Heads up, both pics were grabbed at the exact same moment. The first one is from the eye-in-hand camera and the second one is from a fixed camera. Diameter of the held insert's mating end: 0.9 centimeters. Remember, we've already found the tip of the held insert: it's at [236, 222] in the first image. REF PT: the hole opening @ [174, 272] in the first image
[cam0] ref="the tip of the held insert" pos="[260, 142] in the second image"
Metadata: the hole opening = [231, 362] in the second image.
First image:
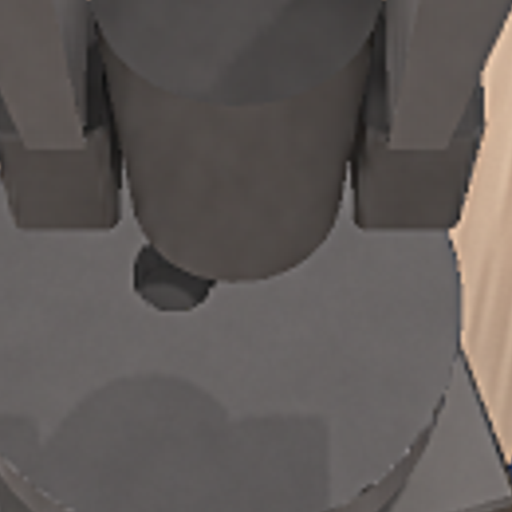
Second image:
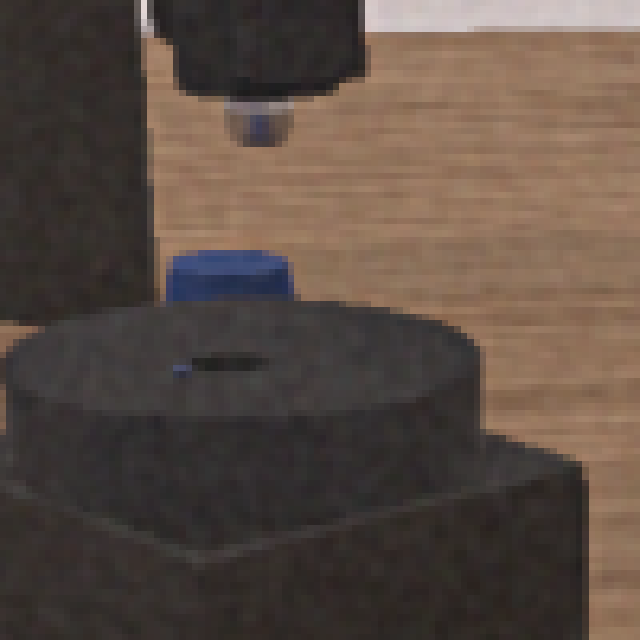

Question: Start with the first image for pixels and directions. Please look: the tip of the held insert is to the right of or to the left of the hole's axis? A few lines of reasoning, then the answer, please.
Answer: Bottom at [236, 222], hole at [174, 272]
Gap along the axis ≈ 27.0 mm
Pushed straight in, it lands at [236, 333]
Its miss has a component of 59.2 px to the right
Scale that way ≈ 8.17 px/mm
Offset = 59.2 / 8.17 = 7.2 mm
So: right
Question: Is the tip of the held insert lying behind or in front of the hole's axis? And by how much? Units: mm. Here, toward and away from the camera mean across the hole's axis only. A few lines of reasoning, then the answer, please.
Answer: The first image: bottom at [236, 222], hole at [174, 272]
The second image: bottom at [260, 142], hole at [231, 362]
Let g be the gap along the axis, d the offset away from the first image's camera, and s the offset to the right in the first image
s ≈ 7.2 mm
In the first image it looks 4.7 mm out along the axis: 0.46 g + 0.89 d - 0.04 s = 4.7
In the second image it looks 28.7 mm out along the axis: 0.97 g - 0.09 d + 0.23 s = 28.7
Solving: g = 27.1 mm, d = -8.4 mm
So: 8.4 mm in front
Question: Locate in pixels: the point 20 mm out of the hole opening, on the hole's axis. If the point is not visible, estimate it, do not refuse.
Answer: [167, 188]
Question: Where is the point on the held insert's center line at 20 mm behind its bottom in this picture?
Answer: [236, 115]
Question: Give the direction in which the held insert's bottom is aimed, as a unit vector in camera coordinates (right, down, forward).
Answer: [0.00, 0.32, 0.95]
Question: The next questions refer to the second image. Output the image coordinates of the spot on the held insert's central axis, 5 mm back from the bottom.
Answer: [258, 103]
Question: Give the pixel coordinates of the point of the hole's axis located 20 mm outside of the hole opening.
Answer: [223, 211]
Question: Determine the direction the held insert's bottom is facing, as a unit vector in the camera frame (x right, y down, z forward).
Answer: [-0.03, 0.91, 0.41]
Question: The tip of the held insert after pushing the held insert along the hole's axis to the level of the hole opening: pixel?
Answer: [269, 342]
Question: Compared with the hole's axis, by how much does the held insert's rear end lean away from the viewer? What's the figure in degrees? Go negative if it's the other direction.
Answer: 0
